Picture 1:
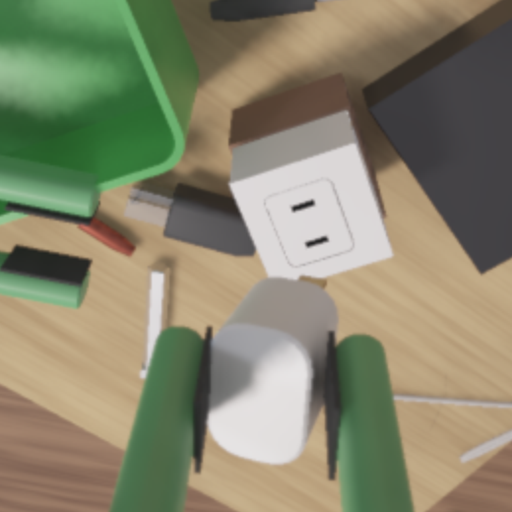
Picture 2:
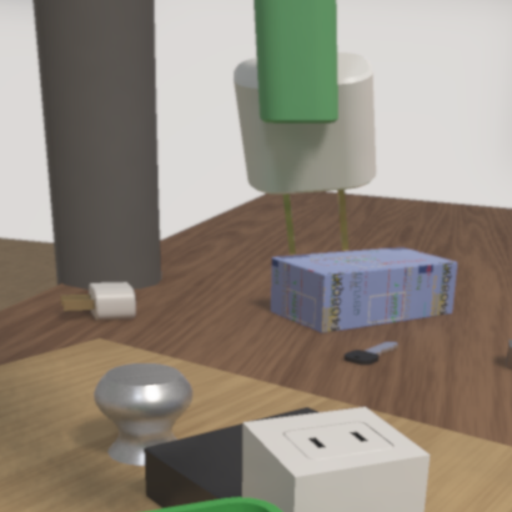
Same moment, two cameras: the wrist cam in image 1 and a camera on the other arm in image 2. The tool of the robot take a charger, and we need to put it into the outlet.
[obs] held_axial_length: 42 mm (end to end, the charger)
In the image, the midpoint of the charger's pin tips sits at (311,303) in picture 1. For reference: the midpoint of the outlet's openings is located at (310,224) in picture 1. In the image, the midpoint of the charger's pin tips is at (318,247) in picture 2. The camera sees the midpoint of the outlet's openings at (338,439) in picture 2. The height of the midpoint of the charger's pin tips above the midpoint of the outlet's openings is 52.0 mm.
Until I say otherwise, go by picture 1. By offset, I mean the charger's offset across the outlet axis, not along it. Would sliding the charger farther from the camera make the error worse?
No
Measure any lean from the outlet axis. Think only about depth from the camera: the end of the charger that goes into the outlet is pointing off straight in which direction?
Away from the camera
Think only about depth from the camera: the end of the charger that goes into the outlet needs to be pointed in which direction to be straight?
Toward the camera
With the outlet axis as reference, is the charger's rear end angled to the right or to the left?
Left
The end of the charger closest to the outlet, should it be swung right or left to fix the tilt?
It should be swung left.
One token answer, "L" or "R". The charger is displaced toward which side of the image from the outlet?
L
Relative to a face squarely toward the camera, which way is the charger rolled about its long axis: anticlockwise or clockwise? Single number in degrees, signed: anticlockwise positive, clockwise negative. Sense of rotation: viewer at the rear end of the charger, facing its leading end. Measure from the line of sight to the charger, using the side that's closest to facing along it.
23
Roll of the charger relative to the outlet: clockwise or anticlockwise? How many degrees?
22° clockwise
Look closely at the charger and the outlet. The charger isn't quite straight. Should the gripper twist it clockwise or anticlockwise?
anticlockwise
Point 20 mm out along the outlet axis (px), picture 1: (313,260)
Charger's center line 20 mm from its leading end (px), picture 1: (288,343)
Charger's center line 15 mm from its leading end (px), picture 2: (313,188)
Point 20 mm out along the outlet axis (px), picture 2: (342,369)
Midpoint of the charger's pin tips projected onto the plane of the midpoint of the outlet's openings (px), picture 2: (310,442)
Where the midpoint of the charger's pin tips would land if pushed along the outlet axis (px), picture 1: (303,200)
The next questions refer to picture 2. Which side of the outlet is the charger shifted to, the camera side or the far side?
The camera side, 3 mm.
